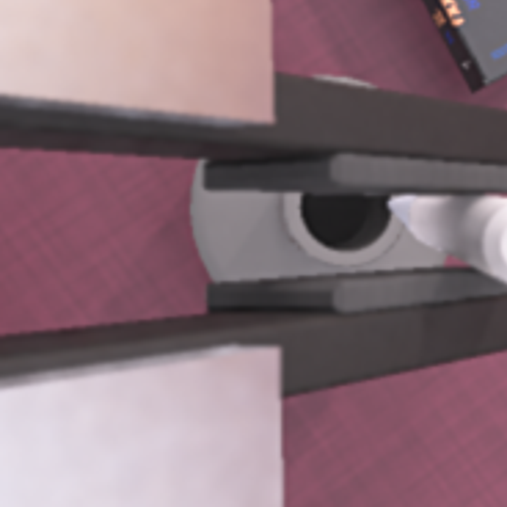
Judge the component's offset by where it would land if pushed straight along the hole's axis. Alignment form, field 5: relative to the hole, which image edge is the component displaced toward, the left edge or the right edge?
Right edge
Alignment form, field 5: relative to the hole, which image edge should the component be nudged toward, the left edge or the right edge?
Left edge
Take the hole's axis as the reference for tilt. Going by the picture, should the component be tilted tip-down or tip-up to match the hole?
tip-down
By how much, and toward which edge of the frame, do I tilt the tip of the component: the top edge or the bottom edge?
2° toward the bottom edge
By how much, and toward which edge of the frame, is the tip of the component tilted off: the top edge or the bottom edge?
2° toward the top edge
